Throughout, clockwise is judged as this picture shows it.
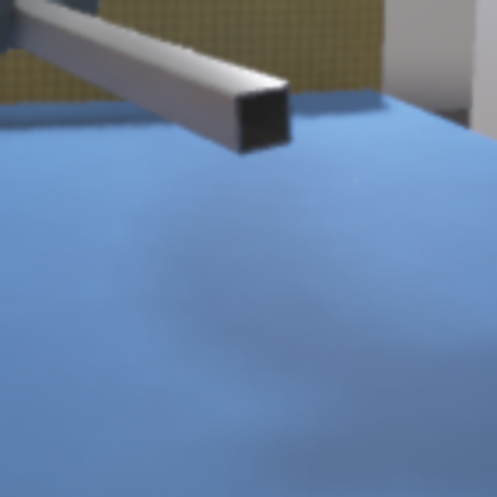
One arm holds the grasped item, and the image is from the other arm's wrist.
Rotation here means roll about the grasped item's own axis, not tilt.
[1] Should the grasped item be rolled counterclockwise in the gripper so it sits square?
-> no
